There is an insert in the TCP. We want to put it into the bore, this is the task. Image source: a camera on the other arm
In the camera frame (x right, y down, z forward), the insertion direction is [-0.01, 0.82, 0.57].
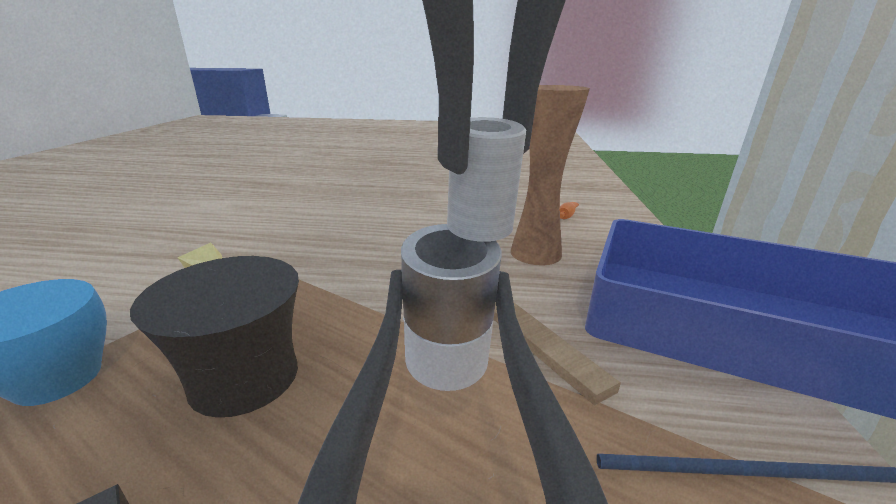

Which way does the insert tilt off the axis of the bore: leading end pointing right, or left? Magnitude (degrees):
0 degrees
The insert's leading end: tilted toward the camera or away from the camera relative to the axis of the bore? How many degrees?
toward, 2 degrees
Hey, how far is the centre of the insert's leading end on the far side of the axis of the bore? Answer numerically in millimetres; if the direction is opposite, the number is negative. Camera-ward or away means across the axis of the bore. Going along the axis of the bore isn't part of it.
13
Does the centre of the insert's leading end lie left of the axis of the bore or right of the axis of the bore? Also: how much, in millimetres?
right, 8 mm
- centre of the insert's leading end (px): (479, 225)
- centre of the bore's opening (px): (451, 248)
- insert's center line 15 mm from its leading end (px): (483, 178)
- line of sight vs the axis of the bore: 57 degrees
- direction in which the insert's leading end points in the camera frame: [-0.02, 0.84, 0.54]
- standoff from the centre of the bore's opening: 1 mm
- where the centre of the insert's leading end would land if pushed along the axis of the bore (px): (479, 226)
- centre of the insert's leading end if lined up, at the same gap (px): (451, 246)
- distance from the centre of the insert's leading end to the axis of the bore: 15 mm
